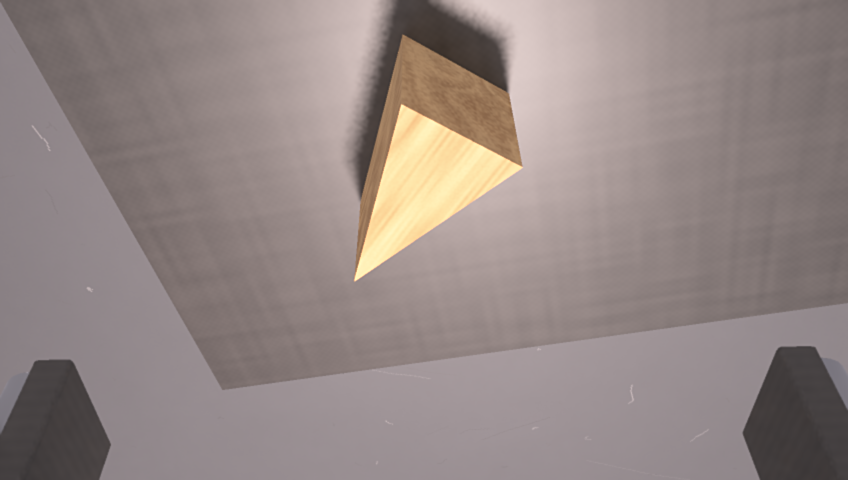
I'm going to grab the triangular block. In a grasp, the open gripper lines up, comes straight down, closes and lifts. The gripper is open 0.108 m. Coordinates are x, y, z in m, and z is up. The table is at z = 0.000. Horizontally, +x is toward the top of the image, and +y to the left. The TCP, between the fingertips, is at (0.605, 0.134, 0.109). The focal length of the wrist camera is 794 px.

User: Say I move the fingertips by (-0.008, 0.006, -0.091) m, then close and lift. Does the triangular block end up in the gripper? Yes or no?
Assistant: Yes

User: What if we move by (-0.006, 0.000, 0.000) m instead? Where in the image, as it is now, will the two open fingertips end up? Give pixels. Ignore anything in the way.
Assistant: (103, 424) and (748, 412)

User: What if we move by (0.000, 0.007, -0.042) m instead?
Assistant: (121, 237) and (653, 227)

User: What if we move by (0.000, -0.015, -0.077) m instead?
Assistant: (256, 139) and (711, 130)

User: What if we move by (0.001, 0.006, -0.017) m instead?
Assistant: (89, 321) and (693, 311)
